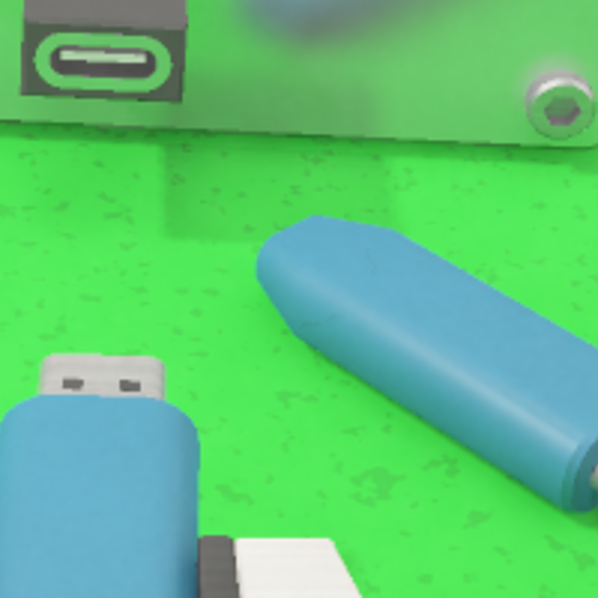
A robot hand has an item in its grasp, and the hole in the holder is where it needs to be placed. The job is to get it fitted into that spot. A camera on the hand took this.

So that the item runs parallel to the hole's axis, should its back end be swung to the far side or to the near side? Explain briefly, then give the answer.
Tip at [103, 368]
10 mm back along its center line: [96, 470]
If it were straight, that would be at [100, 466]
The difference has a component of 3.8 px to the far side
At about 13.05 px/mm, that's 3.8 / 13.05 = 0.3 mm
Its back end leans asin(0.3 / 10) = 2° that way, so its tip points to the near side
=> Near side
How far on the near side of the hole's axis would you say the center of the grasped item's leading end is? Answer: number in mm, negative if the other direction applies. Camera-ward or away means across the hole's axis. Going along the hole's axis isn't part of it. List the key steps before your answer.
Tip at [103, 368], hole at [103, 62]
Gap along the axis ≈ 36.3 mm
Pushed straight in, it lands at [110, 91]
Its miss has a component of 29.4 px to the far side
Scale that way ≈ 11.01 px/mm
Offset = 29.4 / 11.01 = 2.7 mm
=> -2.7
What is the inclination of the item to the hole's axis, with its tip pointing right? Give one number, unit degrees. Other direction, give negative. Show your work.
Tip at [103, 368]
10 mm back along its center line: [96, 470]
If it were straight, that would be at [100, 466]
The difference has a component of 4.2 px left
At about 16.23 px/mm, that's 4.2 / 16.23 = 0.3 mm
Its back end leans asin(0.3 / 10) = 2° that way, so its tip points right
=> 2
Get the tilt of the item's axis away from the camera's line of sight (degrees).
38°
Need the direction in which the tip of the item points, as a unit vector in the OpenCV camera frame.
[0.05, -0.44, 0.90]
